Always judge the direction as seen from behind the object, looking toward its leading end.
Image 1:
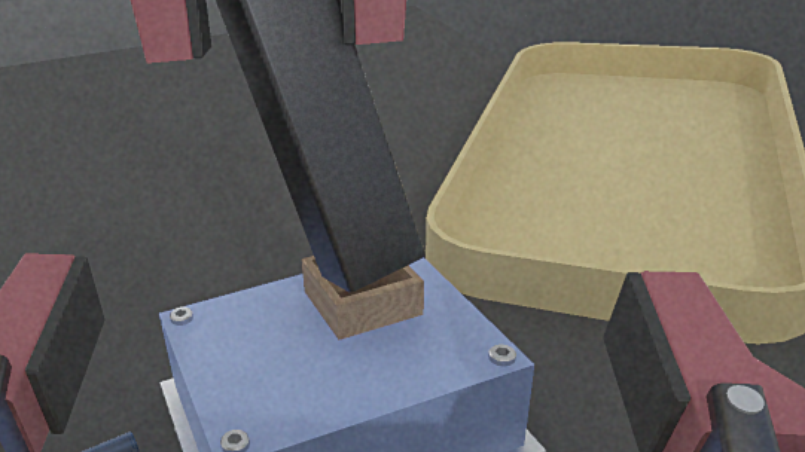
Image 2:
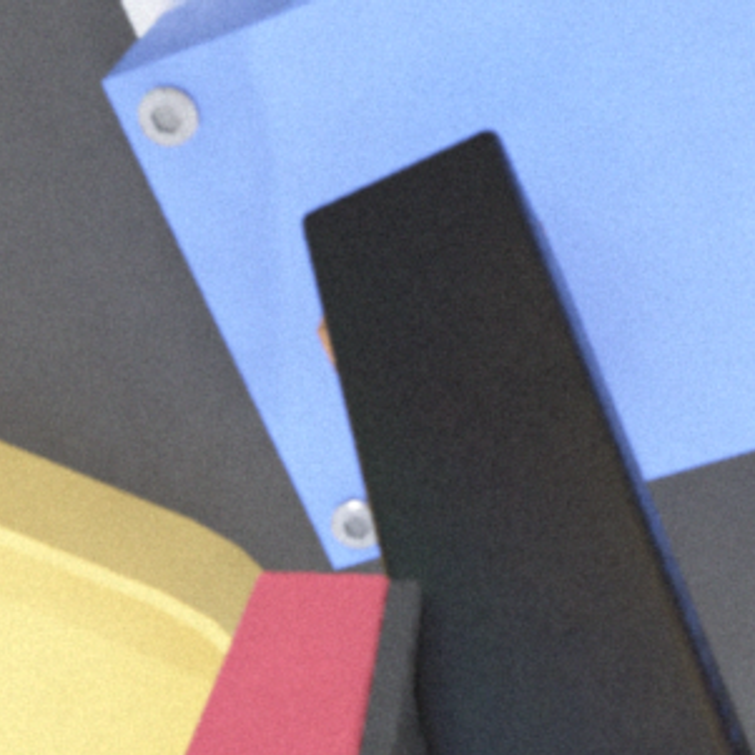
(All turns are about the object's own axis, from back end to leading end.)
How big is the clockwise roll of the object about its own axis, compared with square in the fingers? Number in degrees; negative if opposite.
-19
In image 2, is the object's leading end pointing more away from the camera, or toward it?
Away
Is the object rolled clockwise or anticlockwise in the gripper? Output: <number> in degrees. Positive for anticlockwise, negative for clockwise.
19
